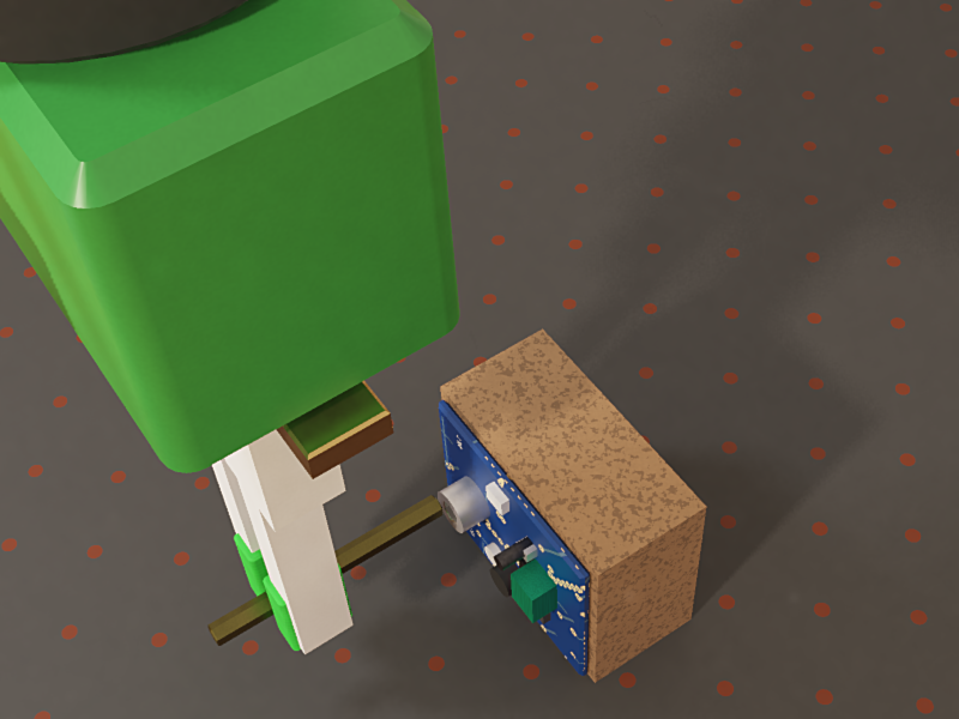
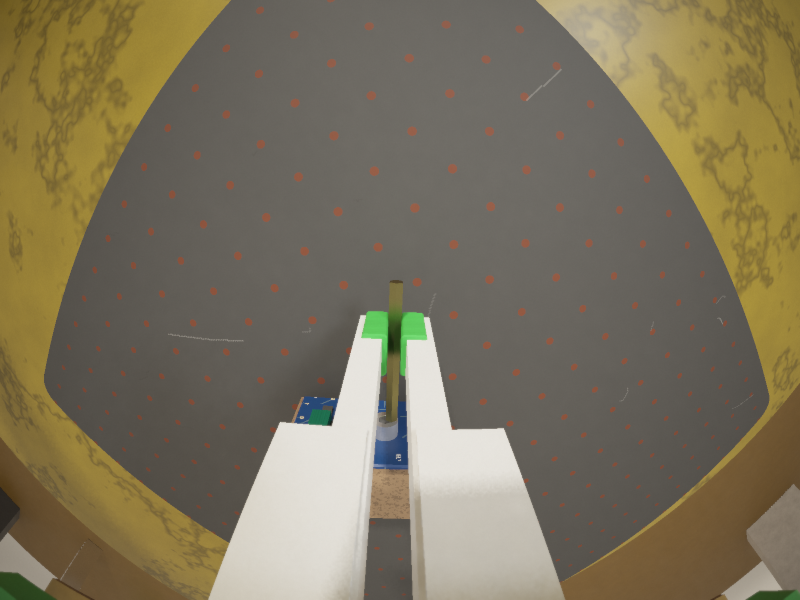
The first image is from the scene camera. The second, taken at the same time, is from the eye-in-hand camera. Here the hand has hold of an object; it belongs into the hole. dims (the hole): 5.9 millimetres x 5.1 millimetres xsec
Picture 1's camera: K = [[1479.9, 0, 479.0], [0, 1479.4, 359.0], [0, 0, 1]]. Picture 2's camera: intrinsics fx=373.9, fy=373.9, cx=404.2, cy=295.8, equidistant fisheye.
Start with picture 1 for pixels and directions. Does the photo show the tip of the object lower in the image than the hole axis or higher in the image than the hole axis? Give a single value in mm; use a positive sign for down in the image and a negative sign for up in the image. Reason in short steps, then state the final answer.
Tip at (438, 504), hole at (450, 512)
Gap along the axis ≈ 1.5 mm
Pushed straight in, it lands at (443, 501)
Its miss has a component of 13.3 px up in the image
Scale that way ≈ 4.34 px/mm
Offset = 13.3 / 4.34 = 3.1 mm
Answer: -3.1
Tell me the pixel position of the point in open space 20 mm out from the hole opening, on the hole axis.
(376, 556)
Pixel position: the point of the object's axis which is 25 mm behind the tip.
(344, 558)
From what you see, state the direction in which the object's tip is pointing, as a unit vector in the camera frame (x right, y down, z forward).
[0.83, -0.46, 0.31]
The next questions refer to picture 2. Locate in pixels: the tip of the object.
(391, 419)
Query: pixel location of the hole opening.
(385, 419)
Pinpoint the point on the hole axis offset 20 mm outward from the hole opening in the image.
(385, 378)
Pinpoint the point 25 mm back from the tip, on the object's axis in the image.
(393, 366)
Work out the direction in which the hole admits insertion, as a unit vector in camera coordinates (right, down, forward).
[-0.04, 0.95, 0.31]
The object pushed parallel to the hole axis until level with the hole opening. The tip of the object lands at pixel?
(391, 421)
